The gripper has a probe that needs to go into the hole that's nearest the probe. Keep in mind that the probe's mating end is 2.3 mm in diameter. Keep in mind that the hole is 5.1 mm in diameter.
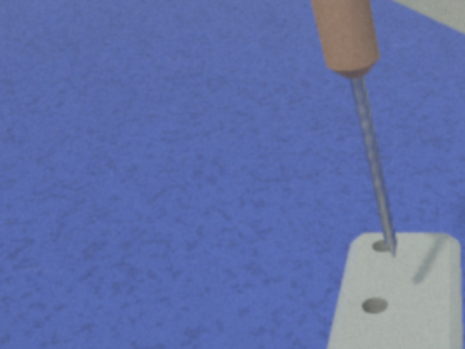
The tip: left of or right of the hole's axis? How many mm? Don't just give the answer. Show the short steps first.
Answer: Tip at (394, 257), hole at (374, 305)
Gap along the axis ≈ 11.6 mm
Pushed straight in, it lands at (397, 307)
Its miss has a component of 22.1 px right
Scale that way ≈ 5.2 px/mm
Offset = 22.1 / 5.2 = 4.2 mm
So: right, 4.2 mm

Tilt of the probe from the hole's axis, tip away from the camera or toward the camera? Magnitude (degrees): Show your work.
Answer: If it were straight, the probe would be seen about 56° from end-on
It's seen about 53° from end-on
Its rear end leans 56 - 53 = 3° toward the camera, so its tip points away from the camera
So: away, 3°

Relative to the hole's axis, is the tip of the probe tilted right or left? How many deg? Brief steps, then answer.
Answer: Tip at (394, 257)
30 mm back along its center line: (361, 102)
If it were straight, that would be at (384, 96)
The difference has a component of 22.8 px left
At about 6.57 px/mm, that's 22.8 / 6.57 = 3.5 mm
Its rear end leans asin(3.5 / 30) = 7° that way, so its tip points right
So: right, 7°

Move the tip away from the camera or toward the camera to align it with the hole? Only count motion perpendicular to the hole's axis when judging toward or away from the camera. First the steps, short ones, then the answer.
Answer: Tip at (394, 257), hole at (374, 305)
Gap along the axis ≈ 11.6 mm
Pushed straight in, it lands at (397, 307)
Its miss has a component of 3.5 px toward the camera
Scale that way ≈ 3.2 px/mm
Offset = 3.5 / 3.2 = 1.1 mm
So: away

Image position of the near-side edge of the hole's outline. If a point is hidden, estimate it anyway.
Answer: (375, 313)

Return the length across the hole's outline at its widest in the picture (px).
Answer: 26 px

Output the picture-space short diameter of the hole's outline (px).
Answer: 16 px

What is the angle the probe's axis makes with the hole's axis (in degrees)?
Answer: 7°
